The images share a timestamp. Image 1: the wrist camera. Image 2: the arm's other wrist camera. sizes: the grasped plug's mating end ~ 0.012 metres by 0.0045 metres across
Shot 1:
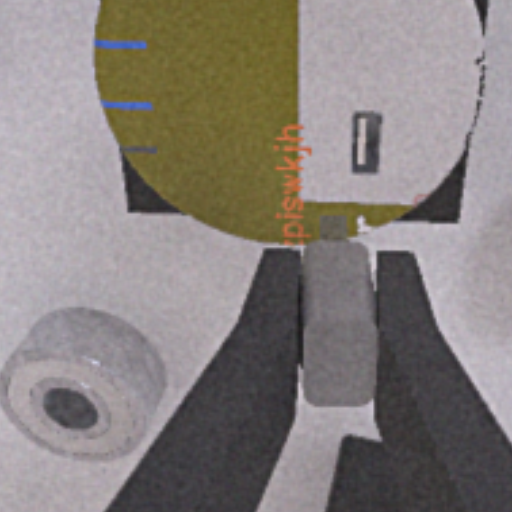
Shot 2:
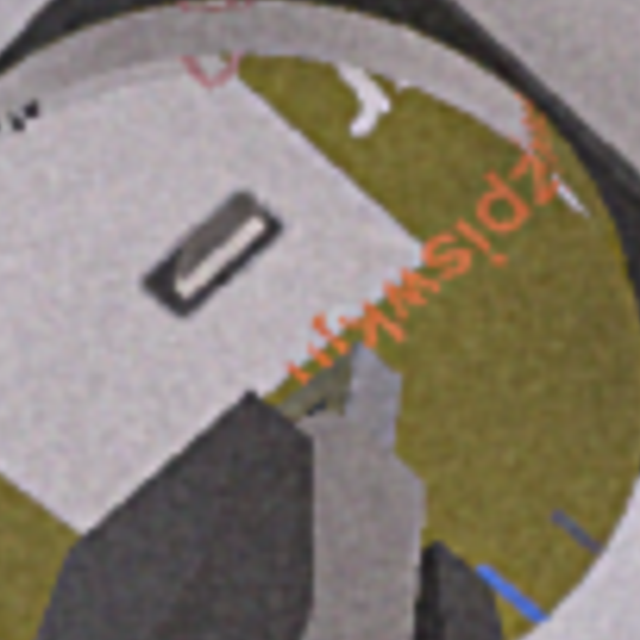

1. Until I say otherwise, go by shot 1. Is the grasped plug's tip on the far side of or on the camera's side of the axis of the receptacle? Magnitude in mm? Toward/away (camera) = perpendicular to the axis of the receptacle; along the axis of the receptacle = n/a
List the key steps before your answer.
Shot 1: tip at [332, 245], receptacle at [366, 144]
Shot 2: tip at [322, 405], receptacle at [212, 255]
Let g be the gap along the axis, d the offset away from shot 1's camera, and s the offset to the right in shot 1
s ≈ -6.0 mm
In shot 1 it looks 17.0 mm out along the axis: 0.44 g + 0.9 d + 0.04 s = 17.0
In shot 2 it looks 9.9 mm out along the axis: 0.47 g - 0.71 d - 0.52 s = 9.9
Solving: g = 24.9 mm, d = 7.0 mm
Answer: 7.0 mm to the far side
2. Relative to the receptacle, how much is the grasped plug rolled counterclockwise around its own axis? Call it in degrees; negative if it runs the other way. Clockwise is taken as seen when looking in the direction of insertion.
1
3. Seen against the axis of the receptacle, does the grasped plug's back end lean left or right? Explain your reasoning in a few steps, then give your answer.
Tip at [332, 245]
30 mm back along its center line: [339, 348]
If it were straight, that would be at [328, 363]
The difference has a component of 11.0 px right
At about 7.21 px/mm, that's 11.0 / 7.21 = 1.5 mm
Its back end leans asin(1.5 / 30) = 3° that way, so its tip points left
Answer: Right
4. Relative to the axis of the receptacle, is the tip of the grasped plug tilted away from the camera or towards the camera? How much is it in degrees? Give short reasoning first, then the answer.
If it were straight, the grasped plug would be seen about 33° from end-on
It's seen about 29° from end-on
Its back end leans 33 - 29 = 4° towards the camera, so its tip points away from the camera
Answer: 4° away
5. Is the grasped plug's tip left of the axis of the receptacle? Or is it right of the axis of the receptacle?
Left
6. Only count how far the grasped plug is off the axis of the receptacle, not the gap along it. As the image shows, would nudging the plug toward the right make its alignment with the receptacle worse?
No
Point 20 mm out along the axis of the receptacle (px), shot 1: [368, 196]
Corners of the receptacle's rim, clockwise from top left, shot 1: [354, 113], [381, 113], [377, 173], [351, 173]
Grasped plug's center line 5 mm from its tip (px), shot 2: [315, 444]
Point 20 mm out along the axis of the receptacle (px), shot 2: [198, 381]
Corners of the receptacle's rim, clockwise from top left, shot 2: [138, 283], [242, 187], [287, 227], [183, 320]
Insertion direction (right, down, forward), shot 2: [0.03, -0.57, 0.82]
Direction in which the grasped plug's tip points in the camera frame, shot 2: [0.12, -0.59, 0.80]
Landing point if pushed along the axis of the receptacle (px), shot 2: [322, 245]
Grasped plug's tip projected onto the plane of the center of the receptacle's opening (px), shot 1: [334, 176]
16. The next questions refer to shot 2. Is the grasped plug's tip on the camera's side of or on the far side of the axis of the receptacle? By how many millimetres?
1.6 mm to the camera's side
